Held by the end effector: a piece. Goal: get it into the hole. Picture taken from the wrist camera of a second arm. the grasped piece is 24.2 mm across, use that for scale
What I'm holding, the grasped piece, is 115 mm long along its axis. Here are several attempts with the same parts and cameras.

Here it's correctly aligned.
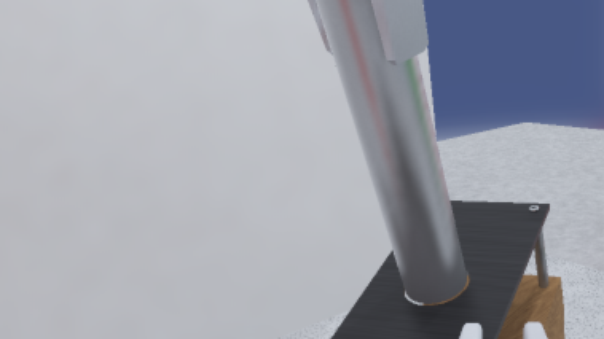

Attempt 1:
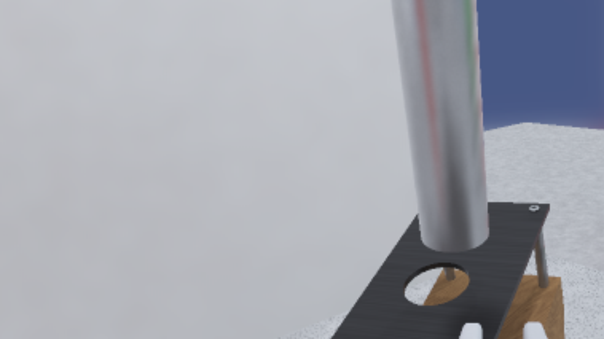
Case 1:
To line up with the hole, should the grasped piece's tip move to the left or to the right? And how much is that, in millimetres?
11.1 mm left

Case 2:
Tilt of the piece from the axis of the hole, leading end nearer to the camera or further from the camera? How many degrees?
2° nearer
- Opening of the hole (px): (436, 283)
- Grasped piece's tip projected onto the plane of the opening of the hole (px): (466, 282)
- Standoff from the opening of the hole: 22.5 mm

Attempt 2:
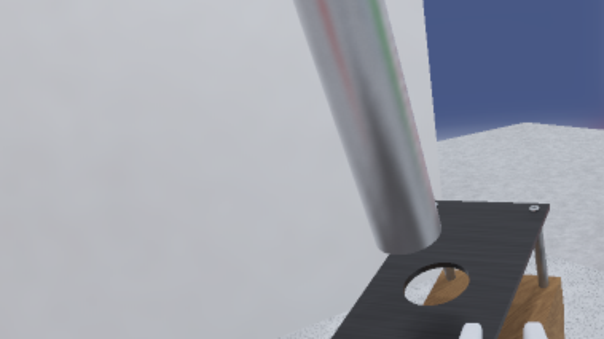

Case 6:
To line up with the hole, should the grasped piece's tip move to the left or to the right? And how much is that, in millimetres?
5.1 mm right

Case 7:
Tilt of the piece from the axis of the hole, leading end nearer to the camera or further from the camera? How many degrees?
2° further
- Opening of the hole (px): (436, 283)
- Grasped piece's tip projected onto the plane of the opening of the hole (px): (423, 287)
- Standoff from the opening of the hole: 25.0 mm
